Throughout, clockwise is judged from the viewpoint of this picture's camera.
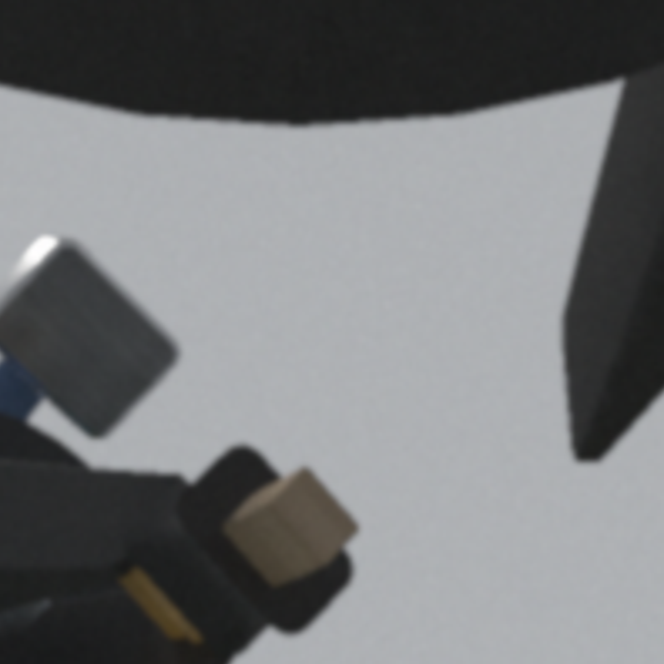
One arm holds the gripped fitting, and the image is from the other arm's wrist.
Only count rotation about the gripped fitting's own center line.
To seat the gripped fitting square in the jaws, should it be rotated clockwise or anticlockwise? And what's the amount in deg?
anticlockwise, 8.7 degrees

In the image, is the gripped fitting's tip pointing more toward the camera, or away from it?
toward
